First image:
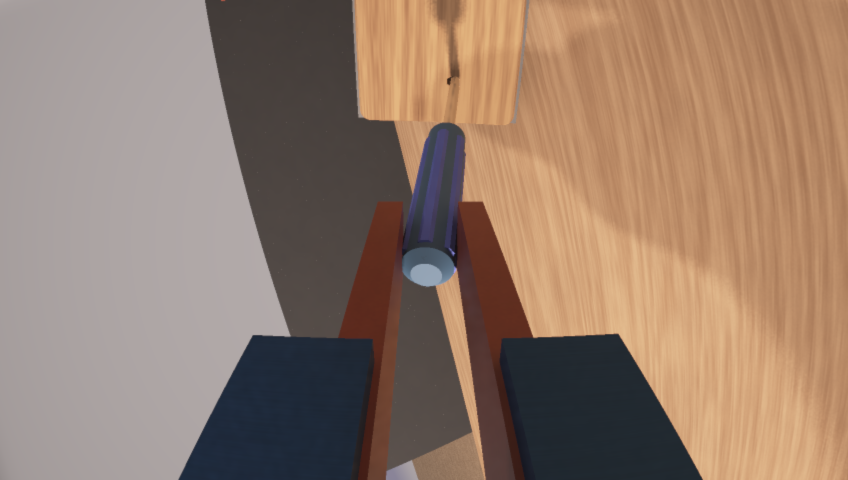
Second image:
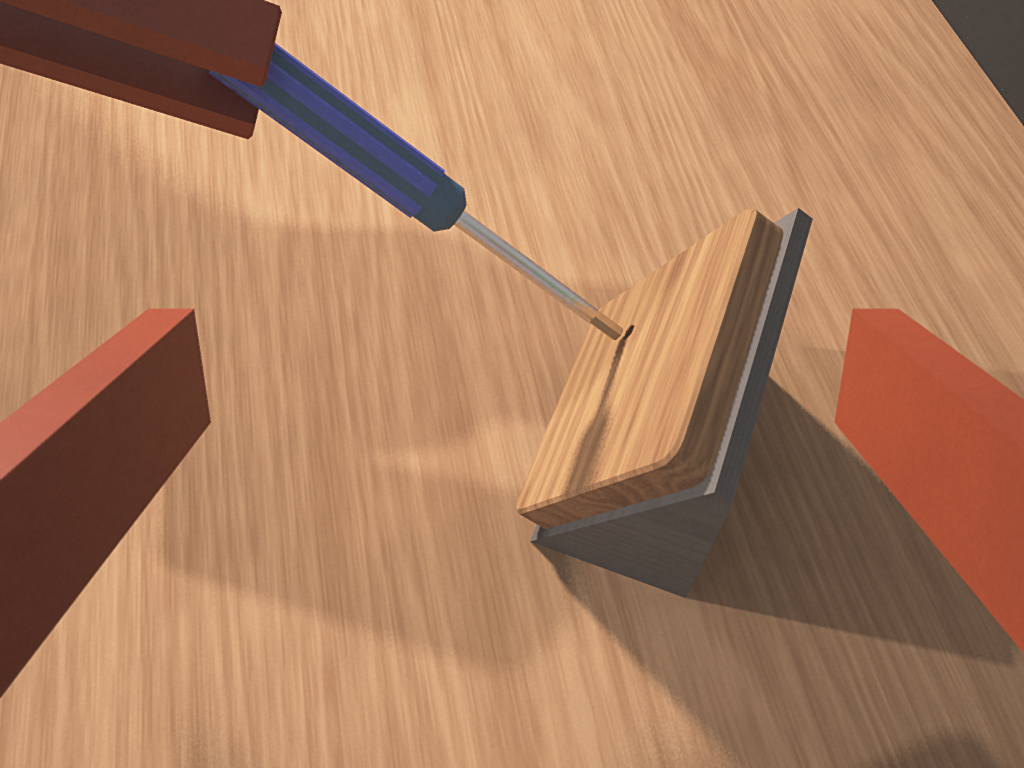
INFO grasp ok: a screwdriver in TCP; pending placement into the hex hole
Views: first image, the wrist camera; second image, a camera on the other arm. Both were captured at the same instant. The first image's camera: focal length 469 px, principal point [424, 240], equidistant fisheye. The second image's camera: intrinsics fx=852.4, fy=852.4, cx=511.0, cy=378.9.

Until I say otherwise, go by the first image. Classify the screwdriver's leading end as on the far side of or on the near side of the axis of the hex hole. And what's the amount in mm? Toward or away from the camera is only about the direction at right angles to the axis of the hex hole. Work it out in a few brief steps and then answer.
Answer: The first image: tip at [455, 80], hex hole at [451, 81]
The second image: tip at [618, 334], hex hole at [628, 331]
Let g be the gap along the axis, d the offset away from the first image's camera, and s the offset to the right in the first image
s ≈ 2.0 mm
In the first image it looks -0.6 mm out along the axis: 0.36 g + 0.93 d - 0.01 s = -0.6
In the second image it looks 2.1 mm out along the axis: 0.94 g + 0.2 d + 0.26 s = 2.1
Solving: g = 2.0 mm, d = -1.4 mm
Answer: 1.4 mm to the near side
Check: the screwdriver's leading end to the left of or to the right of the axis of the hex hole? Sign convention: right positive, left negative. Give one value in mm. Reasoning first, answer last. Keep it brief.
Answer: Tip at [455, 80], hex hole at [451, 81]
Gap along the axis ≈ 2.0 mm
Pushed straight in, it lands at [455, 79]
Its miss has a component of 4.0 px right
Scale that way ≈ 1.99 px/mm
Offset = 4.0 / 1.99 = 2.0 mm
Answer: 2.0
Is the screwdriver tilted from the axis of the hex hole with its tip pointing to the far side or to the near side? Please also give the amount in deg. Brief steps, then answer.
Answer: If it were straight, the screwdriver would be seen about 21° from end-on
It's seen about 22° from end-on
Its rear end leans 22 - 21 = 1° to the far side, so its tip points to the near side
Answer: 1 degree to the near side
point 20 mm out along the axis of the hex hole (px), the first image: [451, 96]
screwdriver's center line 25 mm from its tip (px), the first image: [452, 100]
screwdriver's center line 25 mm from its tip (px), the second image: [552, 285]
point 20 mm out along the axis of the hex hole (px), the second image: [573, 295]
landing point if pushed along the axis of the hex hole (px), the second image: [623, 338]
